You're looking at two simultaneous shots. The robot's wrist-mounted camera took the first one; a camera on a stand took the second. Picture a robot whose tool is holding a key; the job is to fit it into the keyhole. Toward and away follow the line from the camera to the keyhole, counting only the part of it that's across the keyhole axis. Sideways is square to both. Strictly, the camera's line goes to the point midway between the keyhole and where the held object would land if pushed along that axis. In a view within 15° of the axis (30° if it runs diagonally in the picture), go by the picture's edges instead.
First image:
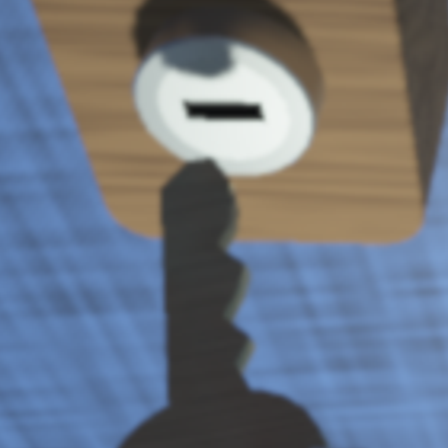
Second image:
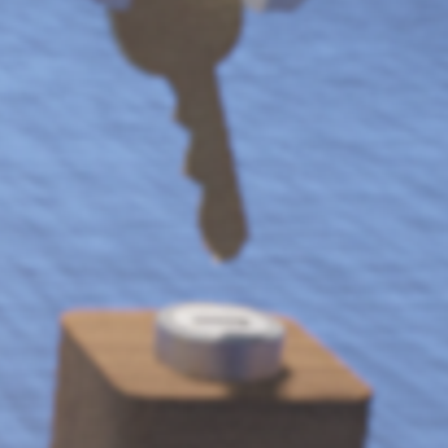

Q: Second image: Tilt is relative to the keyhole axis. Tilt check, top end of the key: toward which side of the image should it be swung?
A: Right

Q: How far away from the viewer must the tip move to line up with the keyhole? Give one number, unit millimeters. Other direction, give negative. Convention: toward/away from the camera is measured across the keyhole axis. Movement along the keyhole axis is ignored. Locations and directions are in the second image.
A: -0.1

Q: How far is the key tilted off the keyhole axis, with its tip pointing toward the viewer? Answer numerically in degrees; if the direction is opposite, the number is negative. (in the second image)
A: 10

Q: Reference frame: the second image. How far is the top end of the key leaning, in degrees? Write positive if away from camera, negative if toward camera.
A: +10°
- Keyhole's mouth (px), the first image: (224, 110)
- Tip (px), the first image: (202, 164)
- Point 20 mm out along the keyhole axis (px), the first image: (176, 230)
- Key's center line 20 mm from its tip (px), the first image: (211, 322)
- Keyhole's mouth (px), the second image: (220, 321)
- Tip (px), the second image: (226, 262)
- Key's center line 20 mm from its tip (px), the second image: (200, 134)
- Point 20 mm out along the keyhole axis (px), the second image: (234, 195)
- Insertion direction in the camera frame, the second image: [-0.10, 0.96, 0.27]
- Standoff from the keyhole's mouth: 9.5 mm
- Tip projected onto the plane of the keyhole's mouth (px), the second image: (220, 321)
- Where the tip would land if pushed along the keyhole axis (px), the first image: (224, 111)

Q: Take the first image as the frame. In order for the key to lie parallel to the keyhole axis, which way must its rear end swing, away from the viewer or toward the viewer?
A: Toward

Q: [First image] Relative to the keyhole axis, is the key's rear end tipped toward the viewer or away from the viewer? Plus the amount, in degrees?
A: 7 deg away
